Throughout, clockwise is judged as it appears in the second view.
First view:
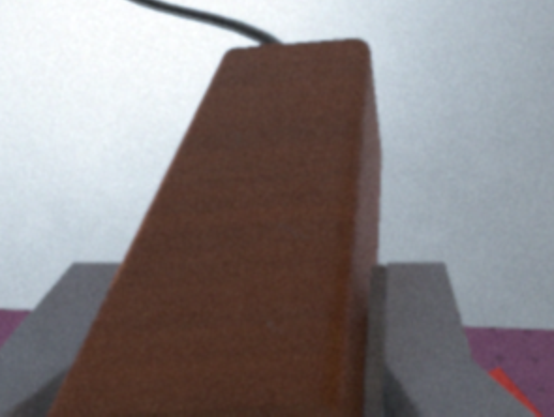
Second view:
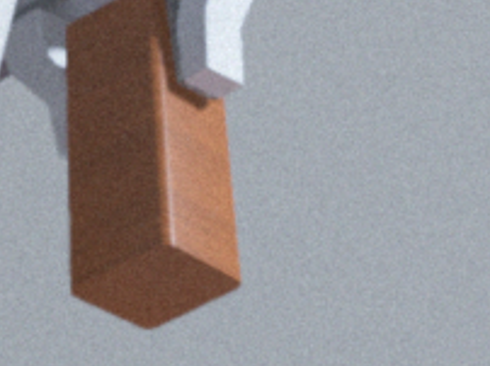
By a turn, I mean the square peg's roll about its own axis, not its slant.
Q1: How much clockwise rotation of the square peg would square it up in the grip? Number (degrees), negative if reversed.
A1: -4.9

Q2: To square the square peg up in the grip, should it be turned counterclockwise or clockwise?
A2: Counterclockwise
